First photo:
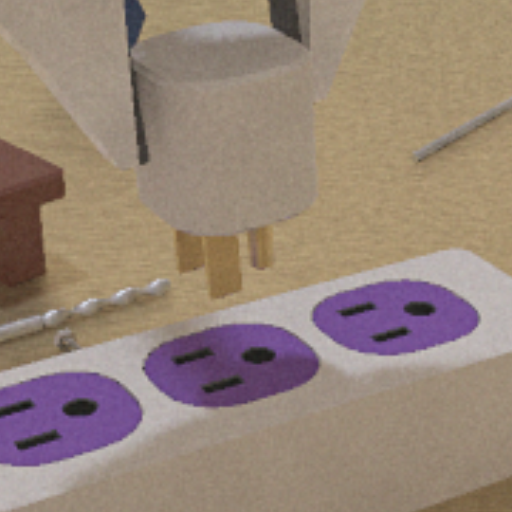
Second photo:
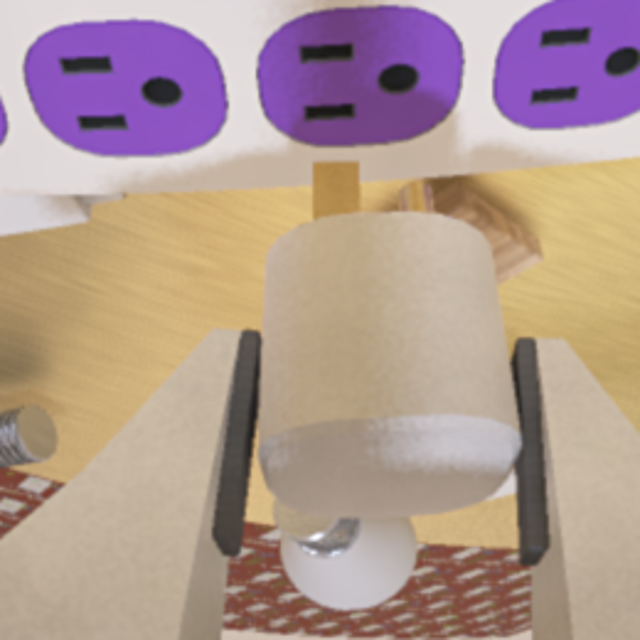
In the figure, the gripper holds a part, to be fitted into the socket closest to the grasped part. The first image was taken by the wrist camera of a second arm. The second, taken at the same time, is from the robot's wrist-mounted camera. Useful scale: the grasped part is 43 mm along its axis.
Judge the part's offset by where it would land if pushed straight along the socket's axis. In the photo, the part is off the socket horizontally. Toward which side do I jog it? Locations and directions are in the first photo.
The left side
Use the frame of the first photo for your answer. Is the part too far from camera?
No
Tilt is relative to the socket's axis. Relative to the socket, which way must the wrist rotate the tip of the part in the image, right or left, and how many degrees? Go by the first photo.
Left, 3 degrees
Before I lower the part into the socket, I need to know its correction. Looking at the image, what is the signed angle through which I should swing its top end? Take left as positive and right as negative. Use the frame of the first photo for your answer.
-3°
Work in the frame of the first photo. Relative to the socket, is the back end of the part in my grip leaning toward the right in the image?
No
